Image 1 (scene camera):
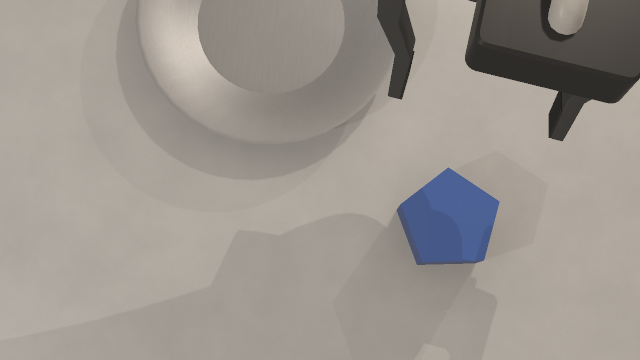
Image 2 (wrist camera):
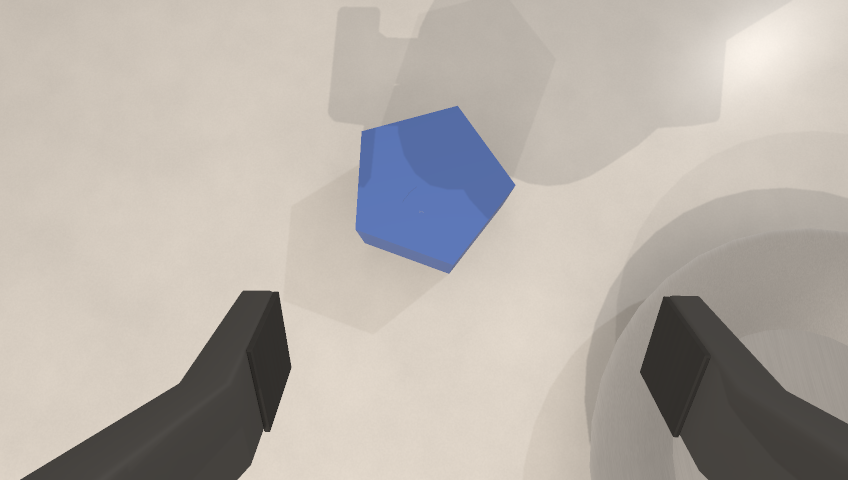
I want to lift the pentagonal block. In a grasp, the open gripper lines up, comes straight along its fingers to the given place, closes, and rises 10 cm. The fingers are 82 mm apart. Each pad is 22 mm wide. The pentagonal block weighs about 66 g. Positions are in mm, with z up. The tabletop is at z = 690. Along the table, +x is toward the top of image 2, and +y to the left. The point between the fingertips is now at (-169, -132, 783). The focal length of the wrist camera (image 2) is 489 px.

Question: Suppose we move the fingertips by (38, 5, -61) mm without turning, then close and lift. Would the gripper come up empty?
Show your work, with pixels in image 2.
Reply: Open fingertips: (322, 223) and (549, 226)
Their height above the table: 32 mm
Way in: clear.
The fingers overlap it by 5 mm from their tips.
They meet a corner or a slope.
That's too steep for friction to hold.
Answer: Yes.

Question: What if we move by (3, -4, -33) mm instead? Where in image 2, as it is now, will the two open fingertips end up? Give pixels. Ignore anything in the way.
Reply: (330, 321) and (610, 324)

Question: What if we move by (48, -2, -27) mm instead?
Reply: (327, 164) and (603, 168)

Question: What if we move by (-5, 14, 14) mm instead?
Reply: (191, 359) and (612, 364)

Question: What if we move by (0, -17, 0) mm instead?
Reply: (362, 330) and (727, 335)
